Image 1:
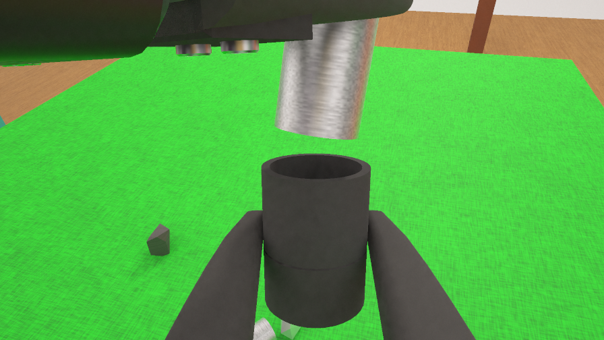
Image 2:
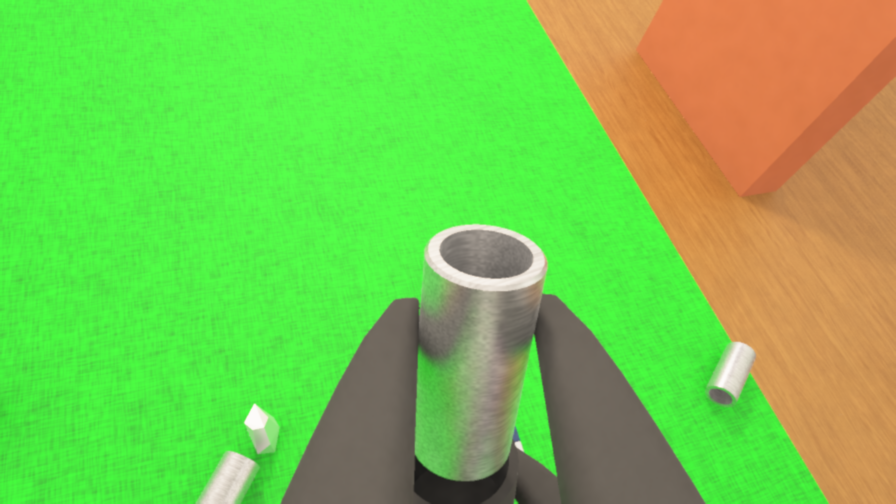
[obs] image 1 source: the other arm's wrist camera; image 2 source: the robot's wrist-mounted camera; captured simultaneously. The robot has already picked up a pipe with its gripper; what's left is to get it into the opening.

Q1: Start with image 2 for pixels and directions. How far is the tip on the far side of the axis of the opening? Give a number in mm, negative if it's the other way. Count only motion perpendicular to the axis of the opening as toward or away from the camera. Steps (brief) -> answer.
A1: Image 2: tip at x=460, y=438, opening at x=455, y=457
Image 1: tip at x=316, y=130, opening at x=315, y=165
Let g be the gap along the axis, d the offset away from image 2's camera, and s the offset to the right in image 2
s ≈ 1.5 mm
In image 2 it looks 5.0 mm out along the axis: 0.54 g + 0.84 d - 0.01 s = 5.0
In image 1 it looks 11.4 mm out along the axis: 0.97 g + 0.21 d - 0.15 s = 11.4
Solving: g = 12.4 mm, d = -2.0 mm
So: -2.0

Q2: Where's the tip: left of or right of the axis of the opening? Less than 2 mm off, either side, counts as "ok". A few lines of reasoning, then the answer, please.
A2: Tip at x=460, y=438, opening at x=455, y=457
Gap along the axis ≈ 12.5 mm
Pushed straight in, it lands at x=460, y=463
Its miss has a component of 5.2 px right
Scale that way ≈ 3.42 px/mm
Offset = 5.2 / 3.42 = 1.5 mm
So: ok

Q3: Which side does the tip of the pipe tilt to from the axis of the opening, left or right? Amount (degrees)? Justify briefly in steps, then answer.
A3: Tip at x=460, y=438
50 mm back along its center line: x=481, y=290
If it were straight, that would be at x=462, y=305
The difference has a component of 18.7 px right
At about 4.37 px/mm, that's 18.7 / 4.37 = 4.3 mm
Its back end leans asin(4.3 / 50) = 5° that way, so its tip points left
So: left, 5°

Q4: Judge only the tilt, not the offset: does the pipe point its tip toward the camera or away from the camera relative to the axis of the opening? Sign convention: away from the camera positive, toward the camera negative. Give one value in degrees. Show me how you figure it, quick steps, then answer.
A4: If it were straight, the pipe would be seen about 35° from end-on
It's seen about 42° from end-on
Its back end leans 42 - 35 = 7° away from the camera, so its tip points toward the camera
So: -7
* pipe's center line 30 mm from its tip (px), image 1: x=330, y=35
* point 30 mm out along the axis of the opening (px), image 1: x=316, y=75
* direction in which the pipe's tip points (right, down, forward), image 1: [-0.14, 0.96, 0.23]
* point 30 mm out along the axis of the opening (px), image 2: x=455, y=391
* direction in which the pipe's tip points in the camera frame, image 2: [-0.08, 0.86, 0.51]
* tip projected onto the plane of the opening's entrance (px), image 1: x=315, y=167

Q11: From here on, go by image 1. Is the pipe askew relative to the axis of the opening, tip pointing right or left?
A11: left

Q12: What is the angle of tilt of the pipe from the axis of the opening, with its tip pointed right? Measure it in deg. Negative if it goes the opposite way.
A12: -8

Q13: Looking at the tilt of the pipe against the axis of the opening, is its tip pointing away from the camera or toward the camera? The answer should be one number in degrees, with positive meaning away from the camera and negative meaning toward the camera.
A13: -3
